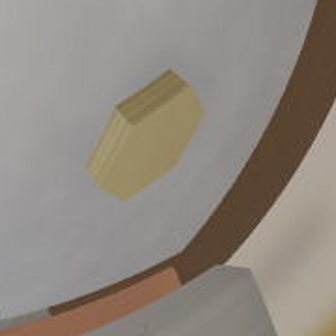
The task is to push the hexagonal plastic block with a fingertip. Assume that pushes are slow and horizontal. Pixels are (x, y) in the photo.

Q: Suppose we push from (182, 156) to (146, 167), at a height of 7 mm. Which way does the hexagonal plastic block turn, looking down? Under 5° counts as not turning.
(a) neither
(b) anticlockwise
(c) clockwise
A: c
